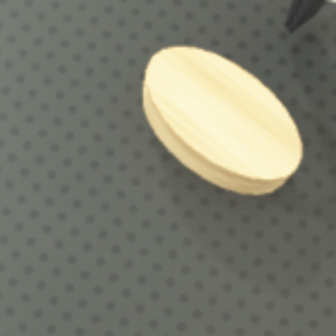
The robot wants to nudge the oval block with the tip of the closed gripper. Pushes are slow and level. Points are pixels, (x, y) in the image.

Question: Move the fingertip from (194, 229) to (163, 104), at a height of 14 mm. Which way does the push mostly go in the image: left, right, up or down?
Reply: up

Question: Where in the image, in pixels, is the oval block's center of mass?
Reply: (218, 122)

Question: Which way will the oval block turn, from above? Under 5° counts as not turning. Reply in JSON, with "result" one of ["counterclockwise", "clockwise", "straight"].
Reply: {"result": "clockwise"}
